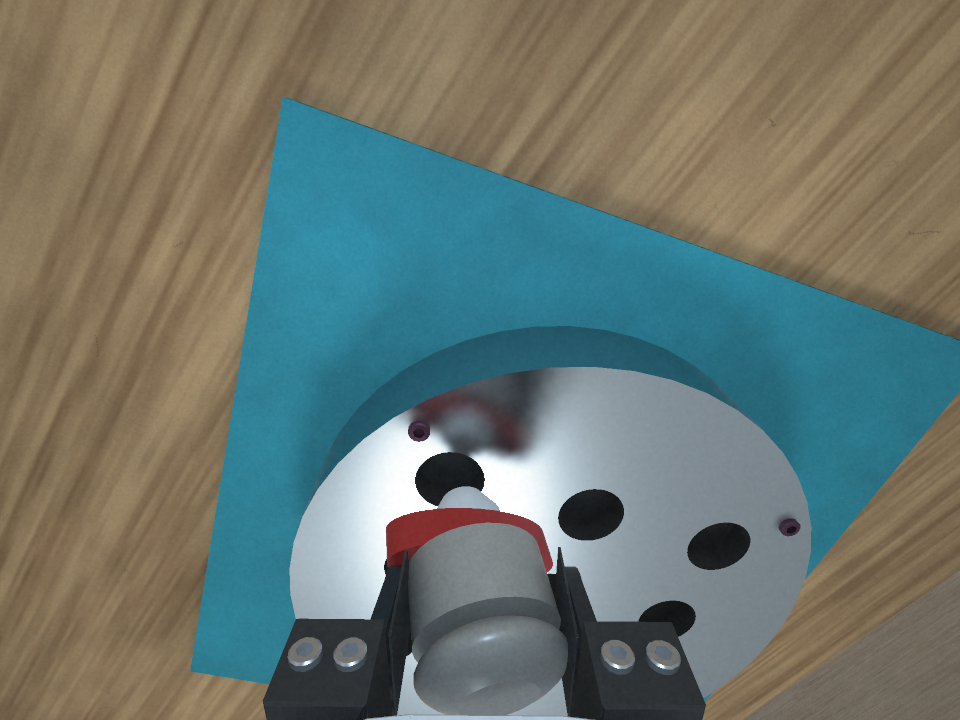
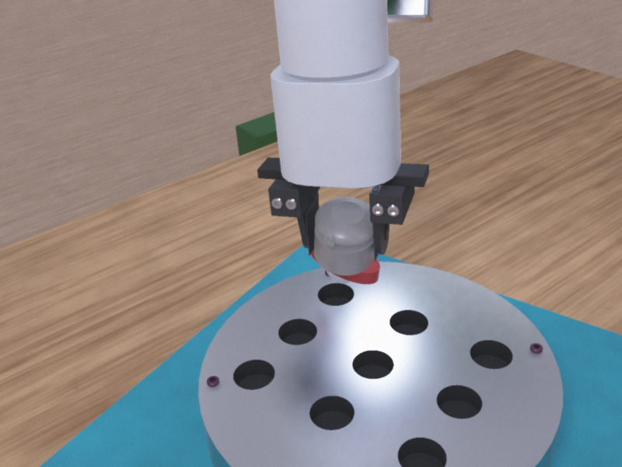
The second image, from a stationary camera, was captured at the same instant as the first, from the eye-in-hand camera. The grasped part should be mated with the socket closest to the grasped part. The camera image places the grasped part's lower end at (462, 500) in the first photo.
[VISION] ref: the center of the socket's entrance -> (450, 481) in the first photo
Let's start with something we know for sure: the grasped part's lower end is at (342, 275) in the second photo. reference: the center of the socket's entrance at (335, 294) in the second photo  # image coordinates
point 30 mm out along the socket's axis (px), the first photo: (448, 552)
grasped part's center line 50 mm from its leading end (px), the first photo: (496, 683)
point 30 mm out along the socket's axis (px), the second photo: (334, 254)
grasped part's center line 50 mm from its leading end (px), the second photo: (347, 217)
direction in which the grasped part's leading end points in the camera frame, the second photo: [-0.02, 0.69, 0.73]
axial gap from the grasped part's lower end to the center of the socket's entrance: 12.6 mm
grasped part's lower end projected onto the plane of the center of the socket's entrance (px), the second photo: (343, 292)
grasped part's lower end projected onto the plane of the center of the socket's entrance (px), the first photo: (461, 473)
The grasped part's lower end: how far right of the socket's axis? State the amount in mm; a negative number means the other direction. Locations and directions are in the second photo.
4.5
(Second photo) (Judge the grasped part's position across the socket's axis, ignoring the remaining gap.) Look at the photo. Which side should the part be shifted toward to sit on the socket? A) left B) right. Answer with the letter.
A
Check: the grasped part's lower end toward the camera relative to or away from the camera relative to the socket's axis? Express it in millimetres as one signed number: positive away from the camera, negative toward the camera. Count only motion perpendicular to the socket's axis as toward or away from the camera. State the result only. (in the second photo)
1.7
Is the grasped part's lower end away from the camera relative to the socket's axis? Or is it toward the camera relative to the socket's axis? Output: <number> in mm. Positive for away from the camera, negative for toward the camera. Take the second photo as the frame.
1.7
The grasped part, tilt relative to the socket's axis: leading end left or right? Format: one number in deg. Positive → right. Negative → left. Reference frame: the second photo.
-4.4
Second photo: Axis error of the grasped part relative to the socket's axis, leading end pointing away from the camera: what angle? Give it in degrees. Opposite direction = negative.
13.1
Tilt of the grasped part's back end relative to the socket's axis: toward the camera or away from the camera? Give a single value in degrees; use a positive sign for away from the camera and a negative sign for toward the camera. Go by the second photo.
-13.1
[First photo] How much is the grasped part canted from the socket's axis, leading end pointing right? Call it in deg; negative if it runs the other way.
-8.0
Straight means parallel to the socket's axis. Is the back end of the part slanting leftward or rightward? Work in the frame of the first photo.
It slants rightward.
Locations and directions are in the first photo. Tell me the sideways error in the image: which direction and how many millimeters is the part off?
Right, 3.8 mm
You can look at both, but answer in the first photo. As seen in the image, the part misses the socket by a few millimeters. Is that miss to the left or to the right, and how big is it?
To the right, 3.8 mm
